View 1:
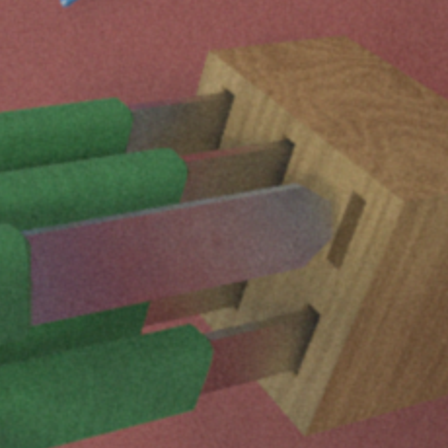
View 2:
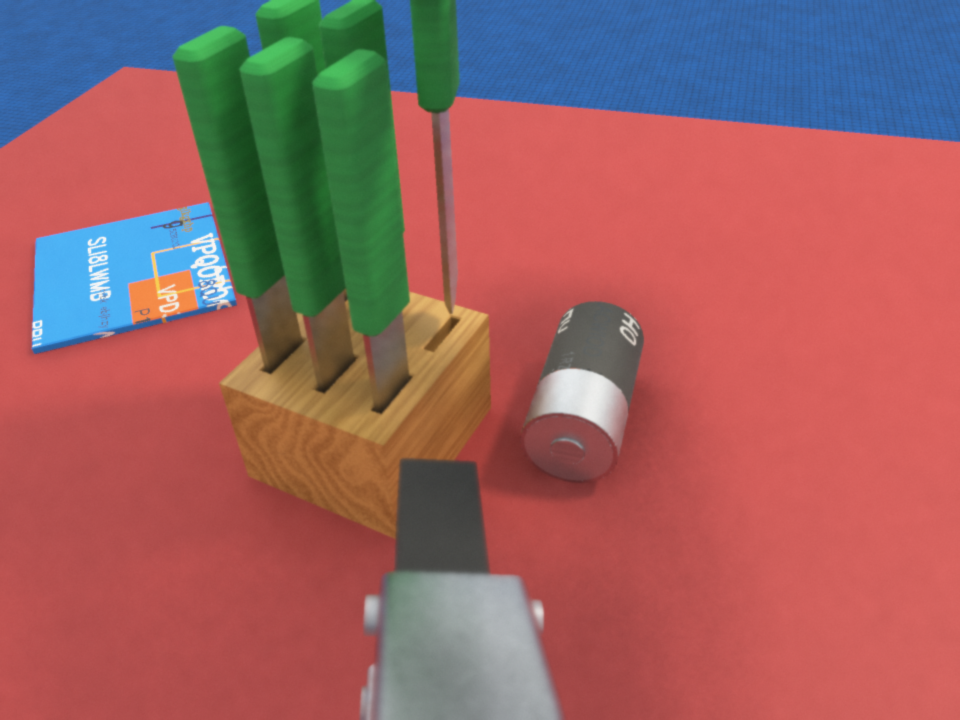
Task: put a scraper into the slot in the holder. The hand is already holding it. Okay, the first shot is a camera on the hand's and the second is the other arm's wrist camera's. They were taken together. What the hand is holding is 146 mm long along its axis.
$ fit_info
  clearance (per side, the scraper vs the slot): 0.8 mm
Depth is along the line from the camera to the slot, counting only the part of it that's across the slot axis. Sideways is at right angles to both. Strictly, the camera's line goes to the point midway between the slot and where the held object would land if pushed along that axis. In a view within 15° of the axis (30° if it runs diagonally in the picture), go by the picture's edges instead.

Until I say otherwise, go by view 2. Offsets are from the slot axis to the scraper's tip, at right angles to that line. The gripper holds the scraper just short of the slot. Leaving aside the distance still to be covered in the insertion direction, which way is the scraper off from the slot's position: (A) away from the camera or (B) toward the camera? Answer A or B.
A
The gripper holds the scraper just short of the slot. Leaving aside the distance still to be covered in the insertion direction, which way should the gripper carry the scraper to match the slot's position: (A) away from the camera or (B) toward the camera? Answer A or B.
B
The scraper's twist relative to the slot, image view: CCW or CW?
CCW
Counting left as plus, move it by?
4.0 mm
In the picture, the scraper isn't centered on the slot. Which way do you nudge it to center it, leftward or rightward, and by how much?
Leftward, 4.0 mm
